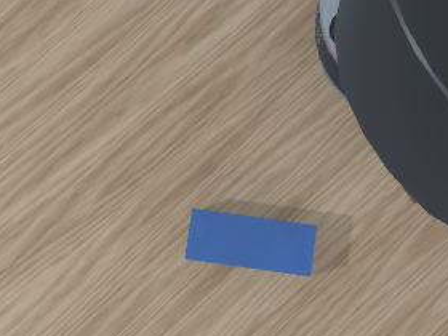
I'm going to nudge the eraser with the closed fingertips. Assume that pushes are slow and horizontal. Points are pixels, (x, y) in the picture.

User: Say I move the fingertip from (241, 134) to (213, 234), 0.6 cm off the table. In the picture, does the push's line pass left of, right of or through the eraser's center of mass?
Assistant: Left of it

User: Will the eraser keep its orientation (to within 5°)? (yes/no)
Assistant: no
